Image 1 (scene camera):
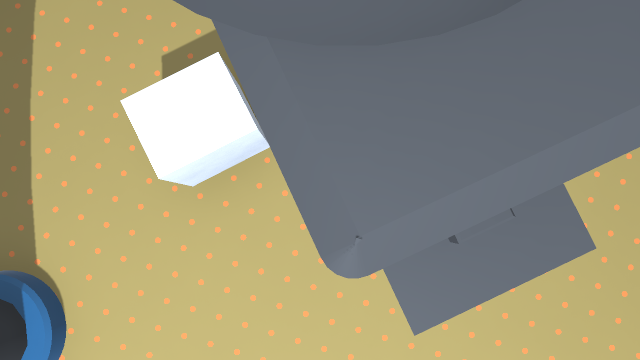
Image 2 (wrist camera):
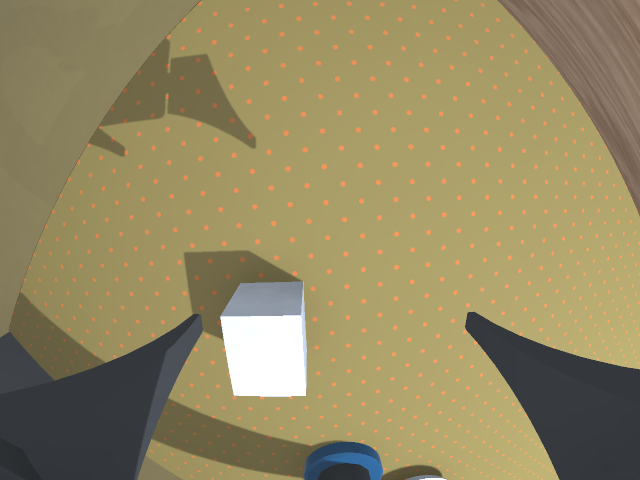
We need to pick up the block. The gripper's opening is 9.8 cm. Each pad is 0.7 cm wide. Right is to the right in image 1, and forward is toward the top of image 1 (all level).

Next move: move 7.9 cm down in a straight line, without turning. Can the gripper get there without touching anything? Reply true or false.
true
